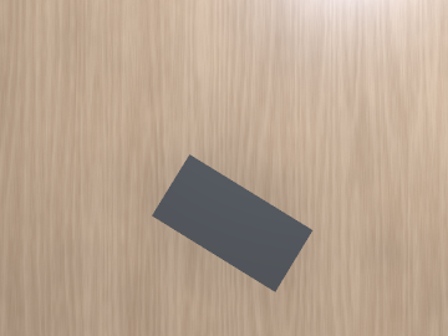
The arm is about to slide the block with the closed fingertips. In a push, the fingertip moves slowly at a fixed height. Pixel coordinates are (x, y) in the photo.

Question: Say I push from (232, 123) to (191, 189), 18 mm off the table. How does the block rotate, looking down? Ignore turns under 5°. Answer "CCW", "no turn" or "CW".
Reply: CCW
